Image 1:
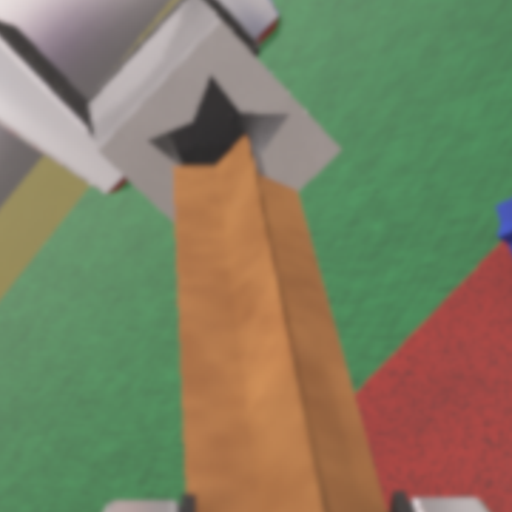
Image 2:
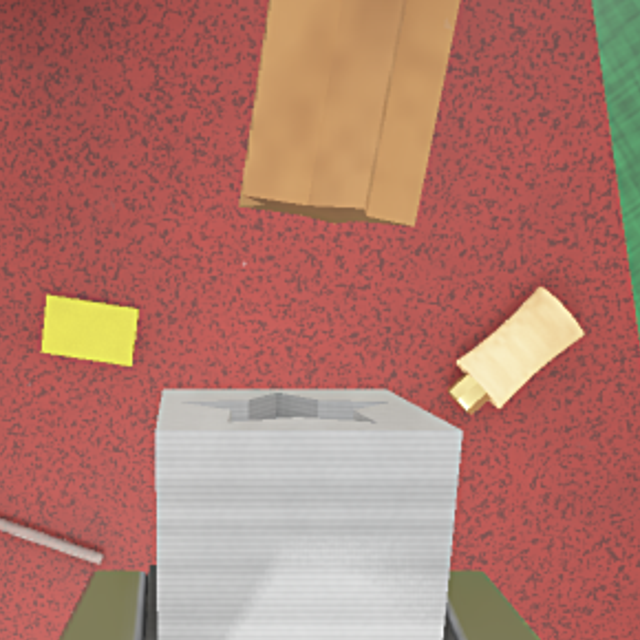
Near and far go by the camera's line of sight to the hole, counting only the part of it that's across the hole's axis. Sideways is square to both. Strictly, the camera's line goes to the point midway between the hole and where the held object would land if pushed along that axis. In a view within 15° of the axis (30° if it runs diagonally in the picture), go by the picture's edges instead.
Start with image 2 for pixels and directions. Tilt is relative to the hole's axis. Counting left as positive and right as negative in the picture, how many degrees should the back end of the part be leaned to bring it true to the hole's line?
8°
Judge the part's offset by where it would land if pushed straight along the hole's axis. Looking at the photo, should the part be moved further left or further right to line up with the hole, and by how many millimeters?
Further left, 2 mm
